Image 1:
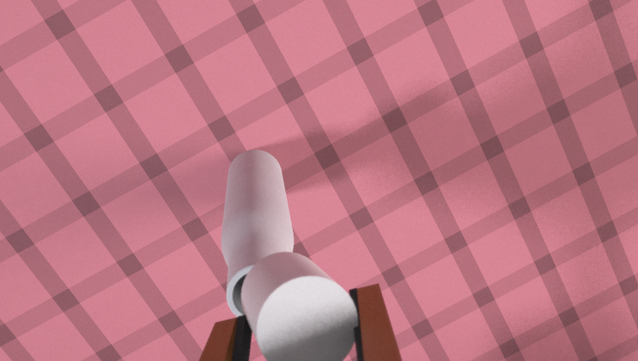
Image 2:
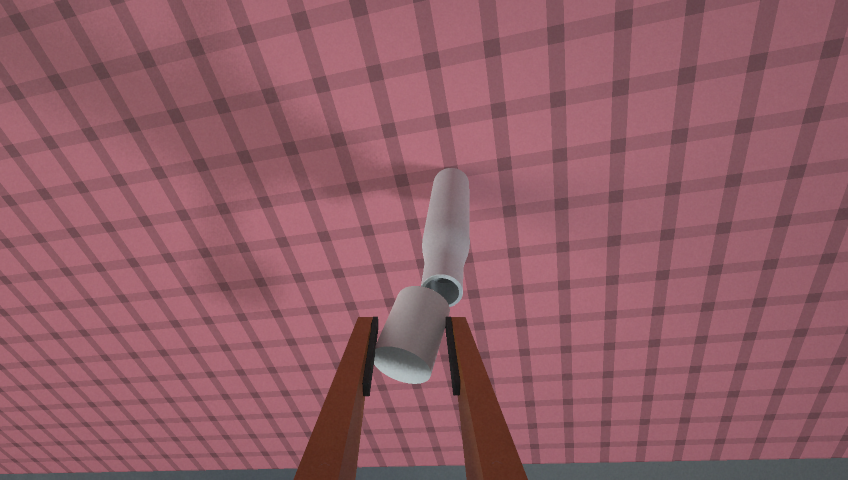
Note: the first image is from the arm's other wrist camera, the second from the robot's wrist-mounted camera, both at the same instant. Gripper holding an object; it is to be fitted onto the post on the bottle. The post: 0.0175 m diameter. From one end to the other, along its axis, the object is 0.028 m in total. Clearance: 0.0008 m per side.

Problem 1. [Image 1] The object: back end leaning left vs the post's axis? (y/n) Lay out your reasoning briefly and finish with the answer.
Leading end at (283, 293)
20 mm back along its center line: (300, 316)
If it were straight, that would be at (288, 335)
The difference has a component of 12.8 px right
At about 4.5 px/mm, that's 12.8 / 4.5 = 2.8 mm
Its back end leans asin(2.8 / 20) = 8° that way, so its leading end points left
Final answer: No
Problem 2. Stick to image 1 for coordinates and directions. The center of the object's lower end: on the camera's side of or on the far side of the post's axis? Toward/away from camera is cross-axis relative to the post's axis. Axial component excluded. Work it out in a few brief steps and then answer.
Image 1: leading end at (283, 293), post at (259, 295)
Image 2: leading end at (423, 304), post at (441, 292)
Let g be the gap along the axis, d the offset away from image 1's camera, and s the offset to the right in image 1
s ≈ 6.2 mm
In image 1 it looks 0.0 mm out along the axis: 0.46 g + 0.89 d - 0.04 s = 0.0
In image 2 it looks 5.6 mm out along the axis: 0.63 g - 0.77 d - 0.15 s = 5.6
Solving: g = 6.6 mm, d = -3.1 mm
Final answer: Camera's side
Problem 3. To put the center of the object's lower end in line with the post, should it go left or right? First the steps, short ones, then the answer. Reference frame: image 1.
Leading end at (283, 293), post at (259, 295)
Gap along the axis ≈ 6.6 mm
Pushed straight on, it lands at (282, 282)
Its miss has a component of 23.7 px right
Scale that way ≈ 3.81 px/mm
Offset = 23.7 / 3.81 = 6.2 mm
Final answer: Left
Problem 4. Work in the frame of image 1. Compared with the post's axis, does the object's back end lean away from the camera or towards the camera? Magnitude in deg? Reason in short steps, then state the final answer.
Leading end at (283, 293)
20 mm back along its center line: (300, 316)
If it were straight, that would be at (288, 335)
The difference has a component of 16.7 px towards the camera
At about 3.98 px/mm, that's 16.7 / 3.98 = 4.2 mm
Its back end leans asin(4.2 / 20) = 12° that way, so its leading end points away from the camera
Final answer: 12 degrees towards
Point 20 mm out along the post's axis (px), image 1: (261, 335)
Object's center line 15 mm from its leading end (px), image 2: (412, 335)
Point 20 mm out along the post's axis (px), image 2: (438, 326)
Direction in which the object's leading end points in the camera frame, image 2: [0.28, -0.63, 0.72]
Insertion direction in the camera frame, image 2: [0.09, -0.51, 0.85]
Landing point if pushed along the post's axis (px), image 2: (425, 294)
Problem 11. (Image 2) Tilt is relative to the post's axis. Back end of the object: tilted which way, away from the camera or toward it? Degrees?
Away from the camera, 11°
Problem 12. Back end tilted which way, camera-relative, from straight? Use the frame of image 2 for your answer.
Away from the camera.
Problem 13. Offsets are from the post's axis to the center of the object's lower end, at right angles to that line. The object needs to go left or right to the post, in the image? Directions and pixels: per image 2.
Right
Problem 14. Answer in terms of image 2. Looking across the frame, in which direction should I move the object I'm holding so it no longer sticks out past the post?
To the right.
